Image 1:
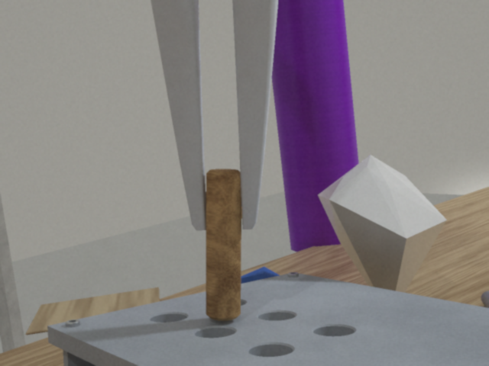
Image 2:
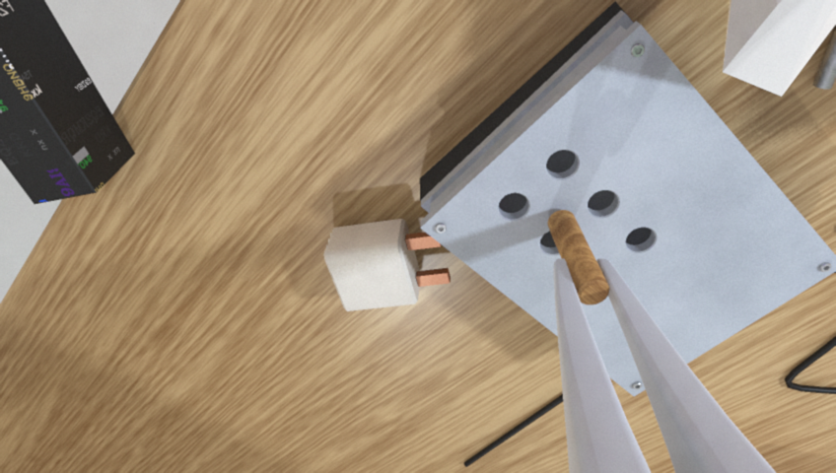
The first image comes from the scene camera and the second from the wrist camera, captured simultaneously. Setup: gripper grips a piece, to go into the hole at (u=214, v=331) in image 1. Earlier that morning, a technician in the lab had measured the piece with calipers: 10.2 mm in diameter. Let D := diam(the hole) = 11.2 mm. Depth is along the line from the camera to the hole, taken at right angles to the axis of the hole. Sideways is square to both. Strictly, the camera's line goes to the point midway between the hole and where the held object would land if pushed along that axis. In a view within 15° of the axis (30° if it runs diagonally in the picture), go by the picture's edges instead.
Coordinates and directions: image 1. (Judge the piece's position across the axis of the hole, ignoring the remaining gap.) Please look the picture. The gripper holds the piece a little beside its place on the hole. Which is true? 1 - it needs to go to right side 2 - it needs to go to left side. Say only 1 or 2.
2
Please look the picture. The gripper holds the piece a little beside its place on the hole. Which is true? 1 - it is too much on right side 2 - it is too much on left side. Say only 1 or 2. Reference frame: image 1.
1
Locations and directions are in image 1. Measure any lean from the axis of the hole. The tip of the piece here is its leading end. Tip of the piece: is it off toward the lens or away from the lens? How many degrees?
Away from the lens, 2°
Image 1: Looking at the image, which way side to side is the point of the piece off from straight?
Left
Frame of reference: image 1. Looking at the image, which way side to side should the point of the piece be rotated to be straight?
Right
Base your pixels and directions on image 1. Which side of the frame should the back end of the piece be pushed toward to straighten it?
Left
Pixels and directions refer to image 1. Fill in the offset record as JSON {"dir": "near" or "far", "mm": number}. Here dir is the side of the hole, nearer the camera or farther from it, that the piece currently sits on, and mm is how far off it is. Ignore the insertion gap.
{"dir": "far", "mm": 10.7}
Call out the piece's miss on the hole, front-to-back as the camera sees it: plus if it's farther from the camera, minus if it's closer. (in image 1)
+10.7 mm
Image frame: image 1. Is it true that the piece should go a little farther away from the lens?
No
